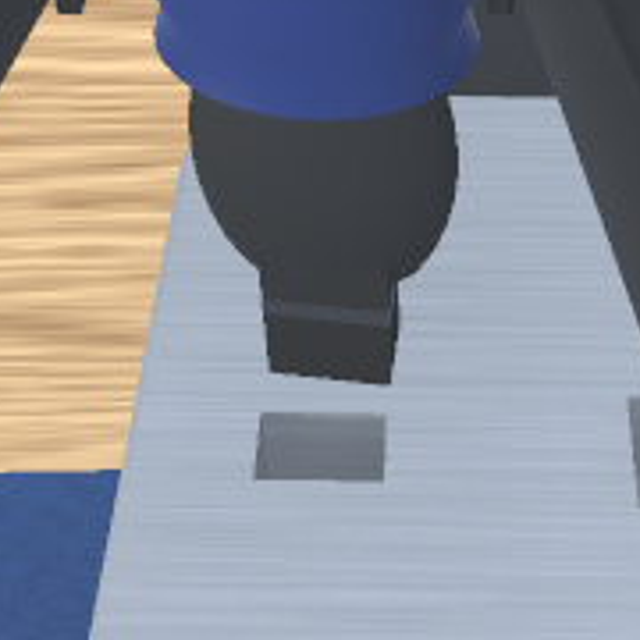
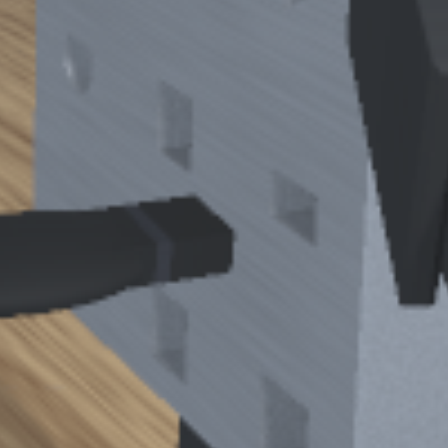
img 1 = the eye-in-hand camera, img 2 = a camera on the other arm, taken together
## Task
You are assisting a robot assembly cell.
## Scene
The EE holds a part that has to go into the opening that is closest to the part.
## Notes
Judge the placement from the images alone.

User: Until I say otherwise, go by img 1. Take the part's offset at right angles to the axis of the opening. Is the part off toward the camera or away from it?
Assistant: away
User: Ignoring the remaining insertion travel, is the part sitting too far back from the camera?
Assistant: Yes.
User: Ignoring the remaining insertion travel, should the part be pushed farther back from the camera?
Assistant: No.
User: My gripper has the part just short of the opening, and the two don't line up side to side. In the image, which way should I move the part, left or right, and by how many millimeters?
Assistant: Left, 2 mm
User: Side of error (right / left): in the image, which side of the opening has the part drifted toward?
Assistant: Right
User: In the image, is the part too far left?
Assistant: No
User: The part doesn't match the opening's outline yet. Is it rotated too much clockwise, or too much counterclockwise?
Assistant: It's rotated too much clockwise.
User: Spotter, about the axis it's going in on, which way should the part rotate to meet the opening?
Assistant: Counterclockwise
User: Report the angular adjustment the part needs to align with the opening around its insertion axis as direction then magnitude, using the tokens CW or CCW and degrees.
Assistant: CCW 6
